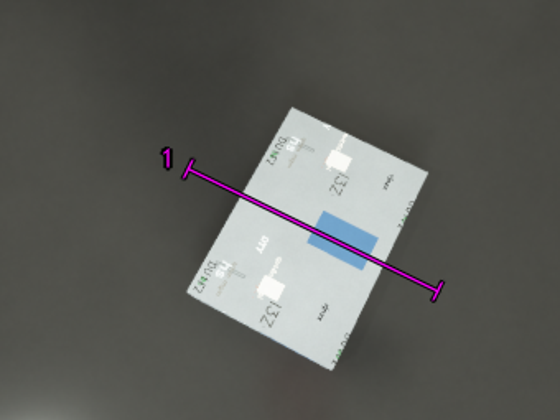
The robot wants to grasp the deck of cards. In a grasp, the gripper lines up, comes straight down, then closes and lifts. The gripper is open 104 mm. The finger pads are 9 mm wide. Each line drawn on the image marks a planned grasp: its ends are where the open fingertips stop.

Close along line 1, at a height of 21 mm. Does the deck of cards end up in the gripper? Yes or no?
No
